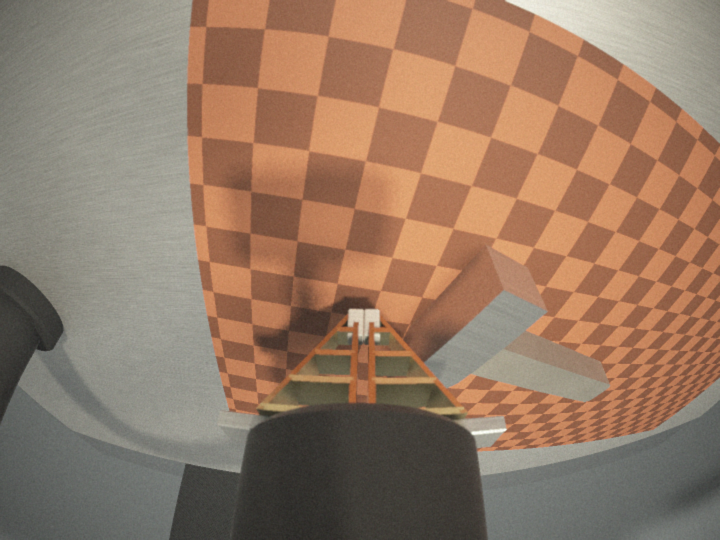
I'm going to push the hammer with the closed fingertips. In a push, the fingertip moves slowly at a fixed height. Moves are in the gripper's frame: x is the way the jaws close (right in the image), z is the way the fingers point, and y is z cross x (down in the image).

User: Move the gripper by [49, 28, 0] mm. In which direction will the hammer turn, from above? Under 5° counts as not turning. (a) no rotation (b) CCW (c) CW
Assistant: a

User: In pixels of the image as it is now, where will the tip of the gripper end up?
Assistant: [457, 349]

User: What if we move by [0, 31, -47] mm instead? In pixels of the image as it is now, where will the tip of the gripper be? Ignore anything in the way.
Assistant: [361, 438]
